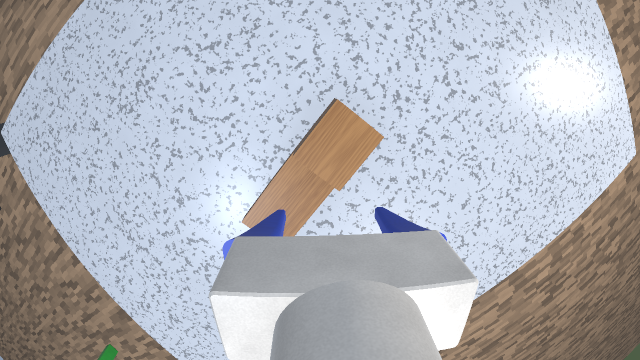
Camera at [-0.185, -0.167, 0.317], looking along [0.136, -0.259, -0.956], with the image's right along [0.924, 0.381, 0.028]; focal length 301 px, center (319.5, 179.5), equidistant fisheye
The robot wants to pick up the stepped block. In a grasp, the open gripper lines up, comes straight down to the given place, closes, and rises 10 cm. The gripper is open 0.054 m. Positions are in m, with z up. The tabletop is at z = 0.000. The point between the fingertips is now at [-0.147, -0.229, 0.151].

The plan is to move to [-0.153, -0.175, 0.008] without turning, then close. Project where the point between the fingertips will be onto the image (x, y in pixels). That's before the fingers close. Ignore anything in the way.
[337, 110]

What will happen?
It slips out as the fingers close.

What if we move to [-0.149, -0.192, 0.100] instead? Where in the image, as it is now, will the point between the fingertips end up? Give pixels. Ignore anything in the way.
[343, 142]

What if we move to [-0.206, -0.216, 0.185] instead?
[230, 176]

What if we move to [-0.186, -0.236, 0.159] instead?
[264, 206]

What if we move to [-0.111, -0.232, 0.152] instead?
[382, 237]

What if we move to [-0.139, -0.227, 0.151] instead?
[345, 215]

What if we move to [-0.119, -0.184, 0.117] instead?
[390, 152]

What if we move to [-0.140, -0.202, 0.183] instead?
[371, 197]

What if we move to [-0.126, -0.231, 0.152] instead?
[361, 228]
